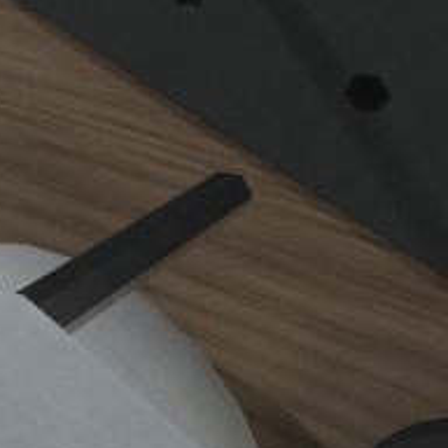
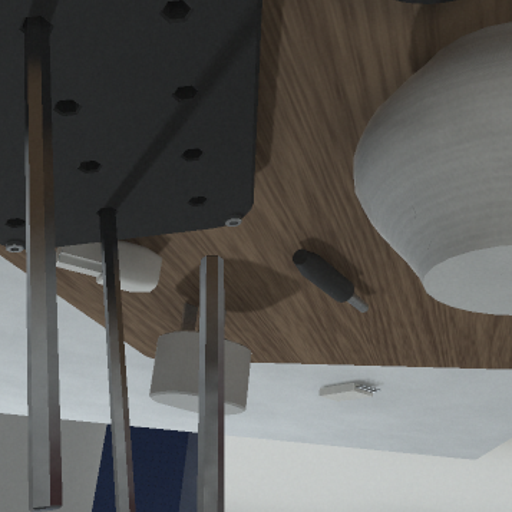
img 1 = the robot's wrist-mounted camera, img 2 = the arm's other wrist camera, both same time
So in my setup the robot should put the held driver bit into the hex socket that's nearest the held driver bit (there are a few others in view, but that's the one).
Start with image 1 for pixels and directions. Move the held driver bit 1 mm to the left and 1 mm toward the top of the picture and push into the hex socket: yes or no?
No. That move goes the wrong way. Tilt the held driver bit's tail end 2 degrees to the left and 7 degrees toward the bottom of the picture, pivoting on its tip. Turn it 2 degrees anticlockwise, as seen from its tail end. Shift the held driver bit 1 mm to the right and 1 mm toward the top of the picture. Then guide it straight in.
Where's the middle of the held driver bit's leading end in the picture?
(230,191)
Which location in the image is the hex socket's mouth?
(364,94)
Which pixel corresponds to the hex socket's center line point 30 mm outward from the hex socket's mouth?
(264,176)
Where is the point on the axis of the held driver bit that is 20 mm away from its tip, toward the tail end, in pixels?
(145,247)
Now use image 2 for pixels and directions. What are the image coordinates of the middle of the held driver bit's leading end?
(212,258)
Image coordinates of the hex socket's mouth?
(186,94)
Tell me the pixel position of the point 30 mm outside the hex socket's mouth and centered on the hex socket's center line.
(203,235)
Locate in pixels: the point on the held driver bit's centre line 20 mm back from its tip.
(211,372)
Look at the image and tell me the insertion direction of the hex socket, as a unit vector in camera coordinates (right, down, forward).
[-0.12, -0.91, 0.40]
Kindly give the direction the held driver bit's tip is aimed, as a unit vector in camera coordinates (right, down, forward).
[0.00, -0.92, 0.40]
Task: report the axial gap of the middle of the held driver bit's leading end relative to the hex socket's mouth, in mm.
34
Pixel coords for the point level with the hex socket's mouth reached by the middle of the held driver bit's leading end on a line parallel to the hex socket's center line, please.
(191,97)
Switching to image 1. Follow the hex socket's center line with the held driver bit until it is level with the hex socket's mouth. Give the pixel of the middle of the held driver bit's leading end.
(350,96)
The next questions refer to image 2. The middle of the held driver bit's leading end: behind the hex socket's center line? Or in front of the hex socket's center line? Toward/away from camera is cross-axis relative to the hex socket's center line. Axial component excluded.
Behind
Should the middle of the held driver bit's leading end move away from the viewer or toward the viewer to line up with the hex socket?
Toward
